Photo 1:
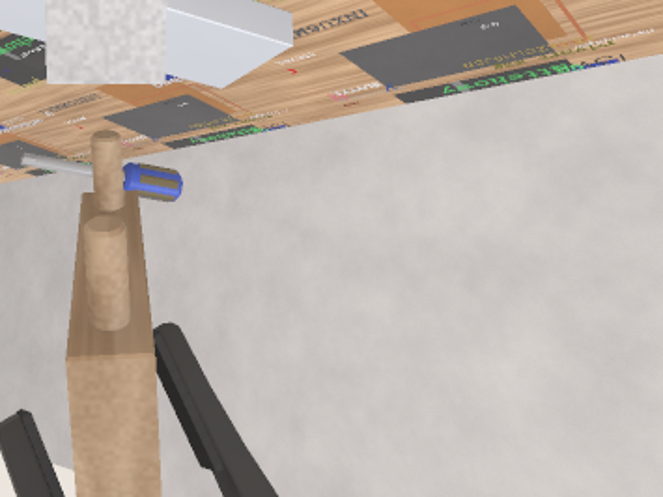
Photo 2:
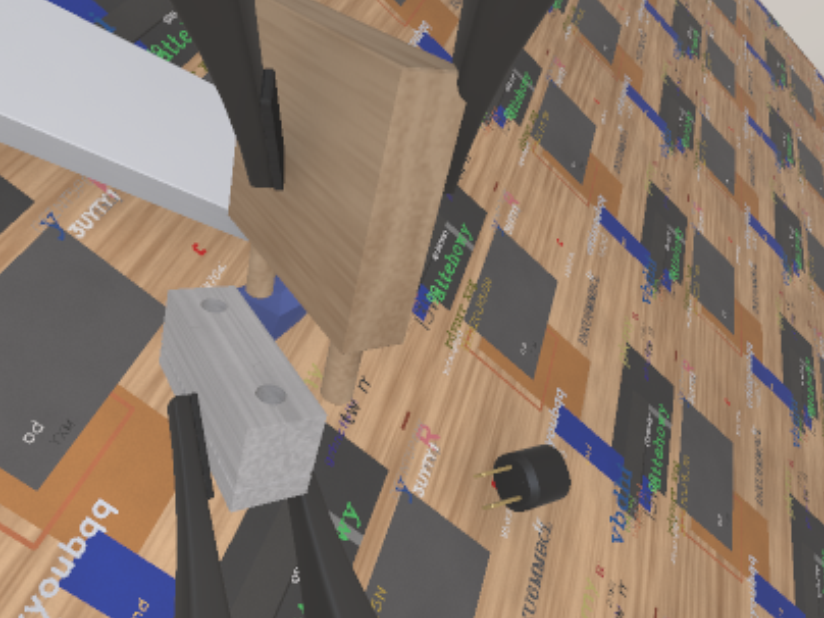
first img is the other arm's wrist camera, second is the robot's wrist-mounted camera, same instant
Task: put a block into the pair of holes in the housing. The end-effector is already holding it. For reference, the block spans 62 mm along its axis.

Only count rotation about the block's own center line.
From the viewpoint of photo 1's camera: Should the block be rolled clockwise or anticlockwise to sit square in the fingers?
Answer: Anticlockwise

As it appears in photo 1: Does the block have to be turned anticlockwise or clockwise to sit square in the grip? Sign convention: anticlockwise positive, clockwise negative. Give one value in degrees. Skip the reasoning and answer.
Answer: 30

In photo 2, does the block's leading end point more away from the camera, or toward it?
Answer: Away

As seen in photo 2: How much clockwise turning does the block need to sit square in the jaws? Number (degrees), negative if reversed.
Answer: 30
